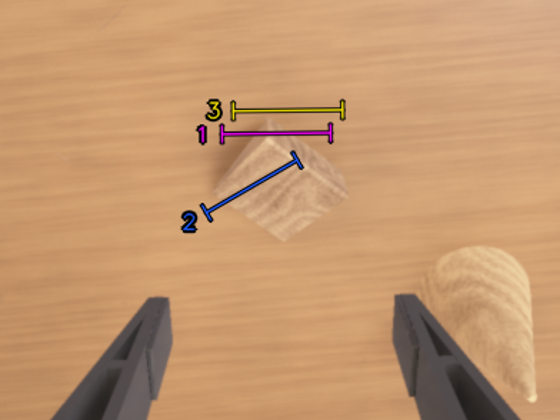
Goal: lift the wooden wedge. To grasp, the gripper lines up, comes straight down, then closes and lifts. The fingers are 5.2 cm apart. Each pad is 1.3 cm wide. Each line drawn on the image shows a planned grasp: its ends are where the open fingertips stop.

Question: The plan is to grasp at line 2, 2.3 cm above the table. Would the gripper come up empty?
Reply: Yes.
